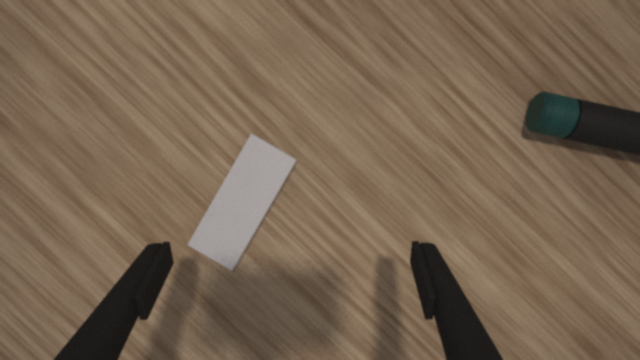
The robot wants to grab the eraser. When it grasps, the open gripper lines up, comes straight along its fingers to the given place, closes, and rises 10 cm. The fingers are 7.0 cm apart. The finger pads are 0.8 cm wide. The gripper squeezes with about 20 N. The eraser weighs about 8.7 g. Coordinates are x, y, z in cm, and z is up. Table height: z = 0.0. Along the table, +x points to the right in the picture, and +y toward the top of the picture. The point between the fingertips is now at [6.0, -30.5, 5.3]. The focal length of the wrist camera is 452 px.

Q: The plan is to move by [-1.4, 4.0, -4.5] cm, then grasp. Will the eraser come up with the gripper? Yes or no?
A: No

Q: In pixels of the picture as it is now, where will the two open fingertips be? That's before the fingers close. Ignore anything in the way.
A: [173, 125] and [353, 124]
